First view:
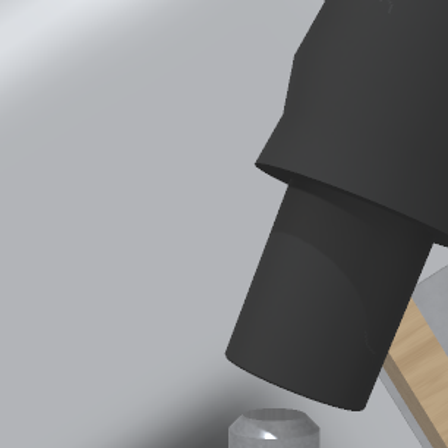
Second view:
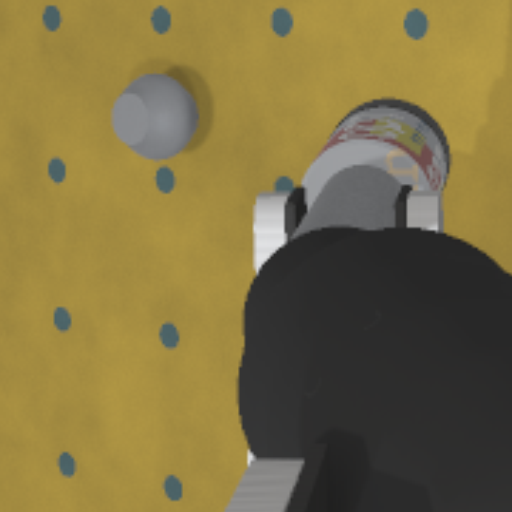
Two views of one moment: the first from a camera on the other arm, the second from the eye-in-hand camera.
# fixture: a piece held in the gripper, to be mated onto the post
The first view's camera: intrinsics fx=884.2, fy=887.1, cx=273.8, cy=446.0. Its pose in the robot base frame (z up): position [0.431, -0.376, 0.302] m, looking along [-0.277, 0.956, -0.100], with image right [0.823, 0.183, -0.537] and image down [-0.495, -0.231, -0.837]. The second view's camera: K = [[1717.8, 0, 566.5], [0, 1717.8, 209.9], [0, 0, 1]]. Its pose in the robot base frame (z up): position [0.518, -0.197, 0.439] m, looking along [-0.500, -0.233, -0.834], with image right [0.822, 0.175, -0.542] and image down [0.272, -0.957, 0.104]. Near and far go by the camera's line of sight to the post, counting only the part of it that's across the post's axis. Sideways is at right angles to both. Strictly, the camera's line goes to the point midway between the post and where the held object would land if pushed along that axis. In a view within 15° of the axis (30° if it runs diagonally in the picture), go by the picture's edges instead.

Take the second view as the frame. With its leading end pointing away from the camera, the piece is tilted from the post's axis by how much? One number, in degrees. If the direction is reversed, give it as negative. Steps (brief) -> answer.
Leading end at [334, 315]
50 mm back along its center line: [473, 466]
If it were straight, that would be at [252, 494]
The difference has a component of 101.2 px closer to the camera
At about 11.18 px/mm, that's 101.2 / 11.18 = 9.1 mm
Its tail end leans asin(9.1 / 50) = 10° that way, so its leading end points farther from the camera
=> 10
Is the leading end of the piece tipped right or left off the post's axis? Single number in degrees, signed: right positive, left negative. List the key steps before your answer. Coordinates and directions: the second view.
Leading end at [334, 315]
50 mm back along its center line: [473, 466]
If it were straight, that would be at [252, 494]
The difference has a component of 188.0 px right
At about 11.94 px/mm, that's 188.0 / 11.94 = 15.7 mm
Its tail end leans asin(15.7 / 50) = 18° that way, so its leading end points left
=> -18
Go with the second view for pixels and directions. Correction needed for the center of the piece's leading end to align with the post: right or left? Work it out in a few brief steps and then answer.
Leading end at [334, 315], post at [315, 304]
Gap along the axis ≈ 4.4 mm
Pushed straight on, it lands at [339, 304]
Its miss has a component of 21.7 px right
Scale that way ≈ 8.85 px/mm
Offset = 21.7 / 8.85 = 2.5 mm
=> left
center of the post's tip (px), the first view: [274, 414]
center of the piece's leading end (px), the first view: [294, 382]
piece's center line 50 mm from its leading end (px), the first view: [440, 13]
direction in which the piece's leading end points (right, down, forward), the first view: [-0.36, 0.91, 0.20]
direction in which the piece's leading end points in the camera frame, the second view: [-0.36, -0.20, 0.91]
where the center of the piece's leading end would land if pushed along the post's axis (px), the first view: [294, 414]
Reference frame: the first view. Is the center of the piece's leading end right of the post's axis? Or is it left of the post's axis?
right
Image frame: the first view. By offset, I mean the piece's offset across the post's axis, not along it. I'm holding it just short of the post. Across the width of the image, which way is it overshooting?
To the right.
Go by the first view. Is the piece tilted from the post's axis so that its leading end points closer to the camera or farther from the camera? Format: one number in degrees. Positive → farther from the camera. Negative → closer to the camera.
-1
